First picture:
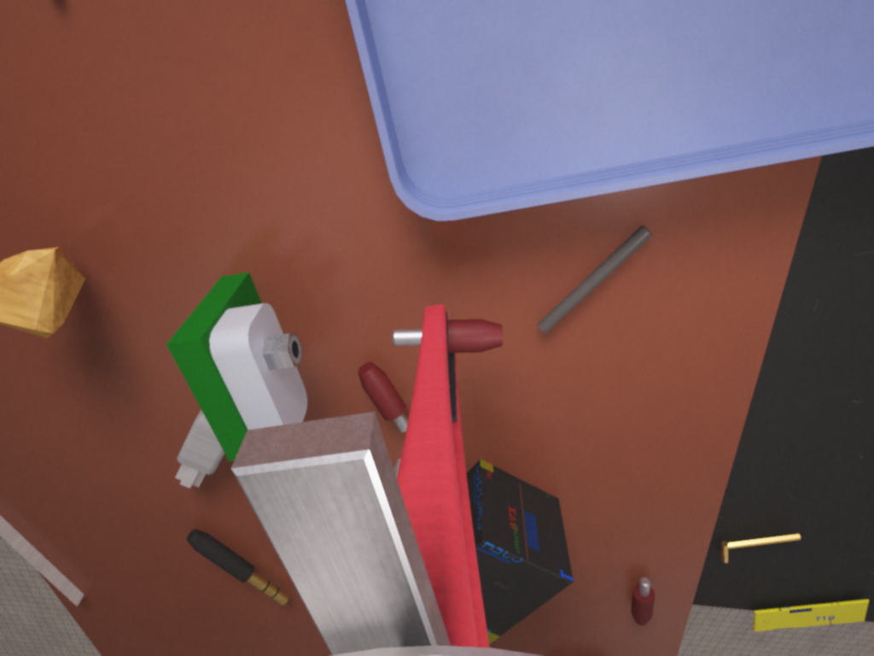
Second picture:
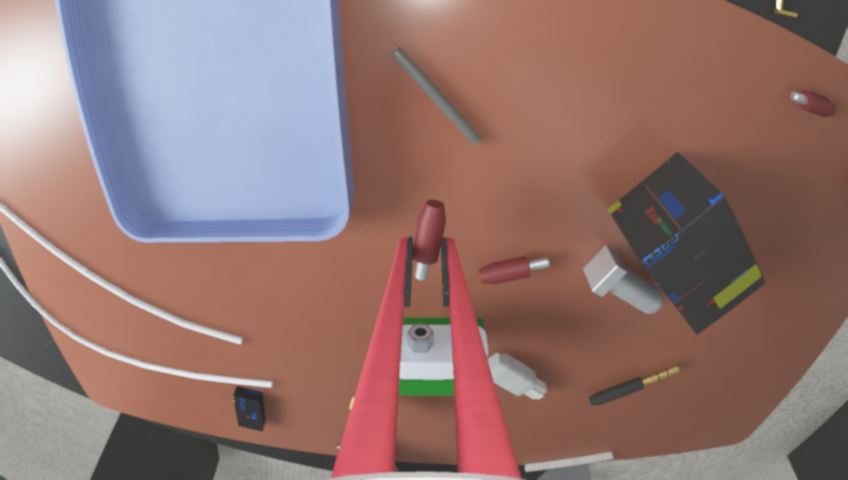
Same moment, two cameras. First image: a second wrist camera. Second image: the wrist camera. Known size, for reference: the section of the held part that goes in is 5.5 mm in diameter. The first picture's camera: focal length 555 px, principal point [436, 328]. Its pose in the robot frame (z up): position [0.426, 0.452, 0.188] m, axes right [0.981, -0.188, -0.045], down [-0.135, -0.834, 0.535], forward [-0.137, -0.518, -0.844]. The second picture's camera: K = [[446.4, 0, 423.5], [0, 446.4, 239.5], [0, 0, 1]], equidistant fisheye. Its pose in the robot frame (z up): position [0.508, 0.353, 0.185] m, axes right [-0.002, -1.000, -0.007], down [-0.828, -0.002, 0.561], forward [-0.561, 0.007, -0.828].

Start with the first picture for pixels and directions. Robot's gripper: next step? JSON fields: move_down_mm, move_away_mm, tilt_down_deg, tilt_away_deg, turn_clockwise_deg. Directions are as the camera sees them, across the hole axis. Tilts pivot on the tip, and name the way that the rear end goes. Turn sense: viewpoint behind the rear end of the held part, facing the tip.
{"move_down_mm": -0.6, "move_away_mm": 0.1, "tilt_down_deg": -6, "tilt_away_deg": -7, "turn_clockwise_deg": 0}
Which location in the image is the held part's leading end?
[392, 337]
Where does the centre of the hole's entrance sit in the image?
[295, 349]
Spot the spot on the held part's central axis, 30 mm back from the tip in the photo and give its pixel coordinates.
[482, 335]
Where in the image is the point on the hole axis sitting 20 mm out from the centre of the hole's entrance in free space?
[351, 341]
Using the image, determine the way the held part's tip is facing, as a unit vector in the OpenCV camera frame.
[-1.00, 0.02, 0.02]
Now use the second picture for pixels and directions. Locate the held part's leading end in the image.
[421, 277]
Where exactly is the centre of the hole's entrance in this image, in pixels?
[420, 332]
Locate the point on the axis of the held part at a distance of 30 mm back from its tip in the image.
[432, 218]
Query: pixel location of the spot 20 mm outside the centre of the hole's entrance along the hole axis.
[420, 301]
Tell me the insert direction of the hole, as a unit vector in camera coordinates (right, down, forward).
[0.00, 0.83, 0.56]
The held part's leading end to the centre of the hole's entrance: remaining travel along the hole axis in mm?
34.5 mm
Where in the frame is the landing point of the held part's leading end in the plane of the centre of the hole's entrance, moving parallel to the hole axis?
[421, 332]
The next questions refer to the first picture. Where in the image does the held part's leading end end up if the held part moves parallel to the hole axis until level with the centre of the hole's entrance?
[295, 351]
